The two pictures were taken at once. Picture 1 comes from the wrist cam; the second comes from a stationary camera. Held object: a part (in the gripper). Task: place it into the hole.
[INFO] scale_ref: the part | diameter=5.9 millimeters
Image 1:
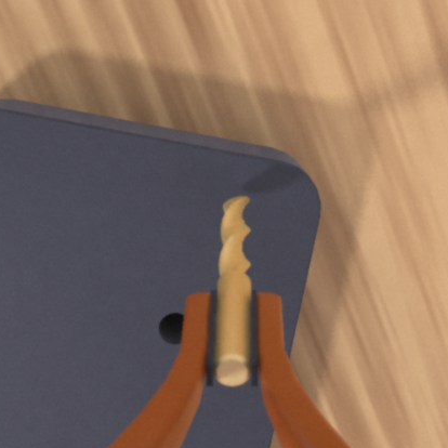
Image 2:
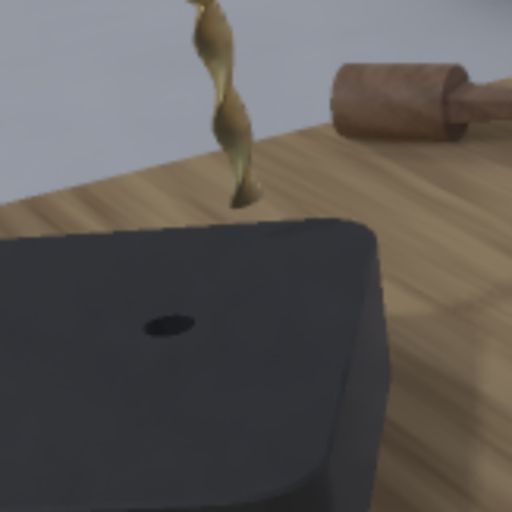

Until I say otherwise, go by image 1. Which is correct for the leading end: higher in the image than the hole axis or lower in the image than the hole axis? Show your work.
Leading end at [236, 203], hole at [175, 328]
Gap along the axis ≈ 6.5 mm
Pushed straight in, it lands at [234, 197]
Its miss has a component of 130.1 px toward the top of the picture
Scale that way ≈ 4.49 px/mm
Offset = 130.1 / 4.49 = 29.0 mm
Answer: Higher
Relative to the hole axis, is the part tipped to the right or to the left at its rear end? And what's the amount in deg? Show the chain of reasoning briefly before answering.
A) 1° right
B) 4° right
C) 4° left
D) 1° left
Leading end at [236, 203]
50 mm back along its center line: [233, 327]
If it were straight, that would be at [256, 260]
The difference has a component of 22.9 px to the left
At about 6.17 px/mm, that's 22.9 / 6.17 = 3.7 mm
Its rear end leans asin(3.7 / 50) = 4° that way, so its leading end points to the right
Answer: C
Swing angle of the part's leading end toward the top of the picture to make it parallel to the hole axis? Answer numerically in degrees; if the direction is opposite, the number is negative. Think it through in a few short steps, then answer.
Leading end at [236, 203]
50 mm back along its center line: [233, 327]
If it were straight, that would be at [256, 260]
The difference has a component of 68.9 px toward the bottom of the picture
At about 5.96 px/mm, that's 68.9 / 5.96 = 11.6 mm
Its rear end leans asin(11.6 / 50) = 13° that way, so its leading end points toward the top of the picture
Answer: -13
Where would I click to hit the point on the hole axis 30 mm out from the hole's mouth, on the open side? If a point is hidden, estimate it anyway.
[176, 376]
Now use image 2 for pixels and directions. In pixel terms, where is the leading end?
[247, 201]
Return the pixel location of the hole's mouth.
[169, 325]
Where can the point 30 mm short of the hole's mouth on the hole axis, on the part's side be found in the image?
[140, 115]
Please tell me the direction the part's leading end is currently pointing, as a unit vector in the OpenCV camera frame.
[0.17, 0.87, 0.46]
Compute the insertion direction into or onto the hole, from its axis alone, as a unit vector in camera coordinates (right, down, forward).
[0.11, 0.96, 0.25]
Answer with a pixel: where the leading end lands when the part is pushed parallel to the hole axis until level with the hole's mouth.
[252, 242]
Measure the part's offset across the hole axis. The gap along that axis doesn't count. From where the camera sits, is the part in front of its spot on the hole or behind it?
behind
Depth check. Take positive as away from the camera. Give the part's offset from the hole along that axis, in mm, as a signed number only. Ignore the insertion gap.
+28.8
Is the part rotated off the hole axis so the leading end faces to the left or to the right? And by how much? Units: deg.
4° right
